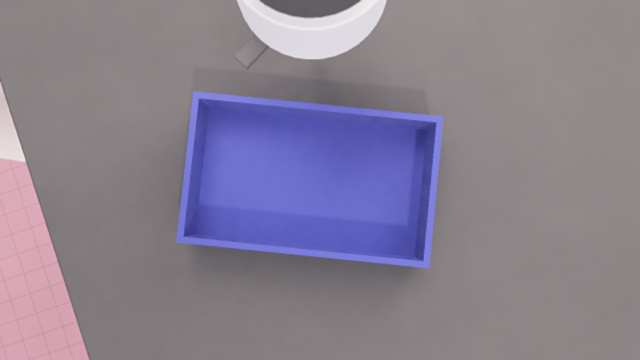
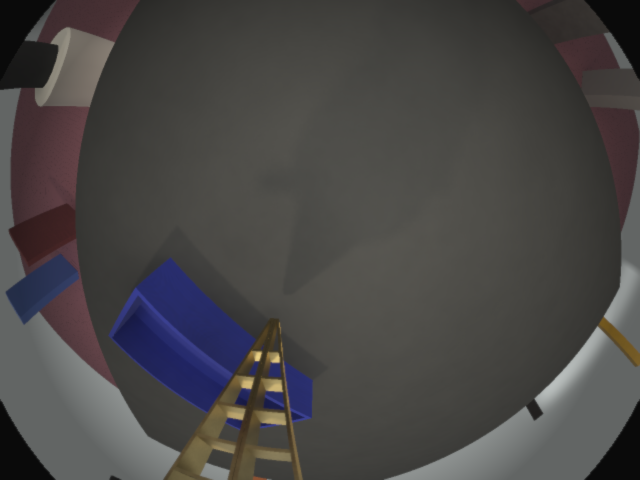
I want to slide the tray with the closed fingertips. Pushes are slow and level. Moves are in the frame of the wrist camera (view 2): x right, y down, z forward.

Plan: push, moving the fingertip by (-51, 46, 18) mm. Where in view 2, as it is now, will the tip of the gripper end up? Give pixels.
(222, 359)

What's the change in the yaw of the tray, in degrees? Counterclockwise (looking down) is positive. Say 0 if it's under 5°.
0
